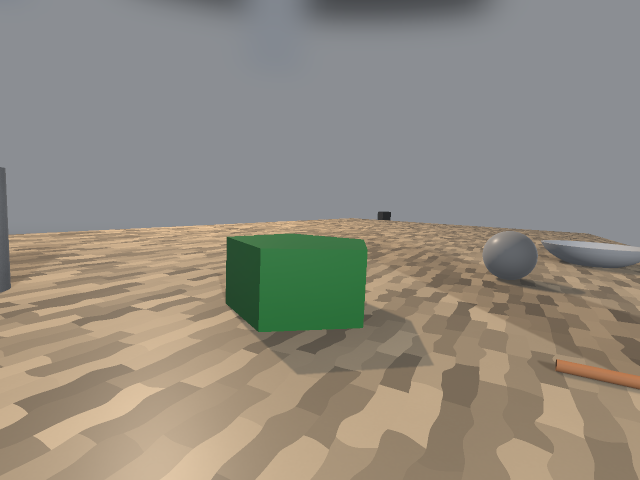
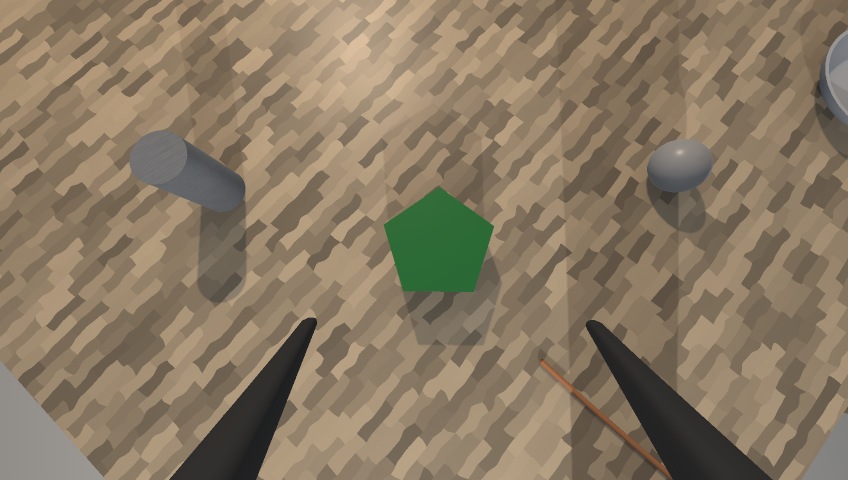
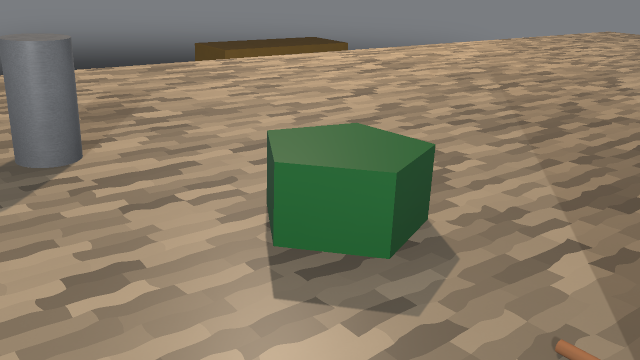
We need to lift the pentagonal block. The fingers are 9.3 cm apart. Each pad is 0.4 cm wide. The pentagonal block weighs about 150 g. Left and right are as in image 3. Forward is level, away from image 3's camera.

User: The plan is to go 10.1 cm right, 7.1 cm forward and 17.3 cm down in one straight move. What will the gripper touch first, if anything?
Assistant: The pentagonal block
